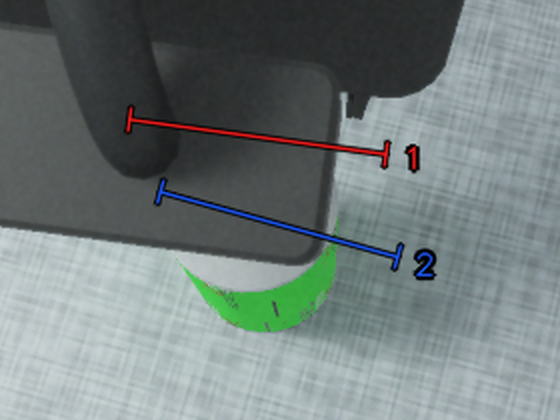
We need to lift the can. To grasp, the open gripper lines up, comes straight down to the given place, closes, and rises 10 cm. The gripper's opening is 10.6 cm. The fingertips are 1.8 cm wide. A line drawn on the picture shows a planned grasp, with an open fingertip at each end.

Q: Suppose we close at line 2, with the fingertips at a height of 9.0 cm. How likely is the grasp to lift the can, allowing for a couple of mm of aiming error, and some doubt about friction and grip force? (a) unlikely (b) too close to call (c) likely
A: c
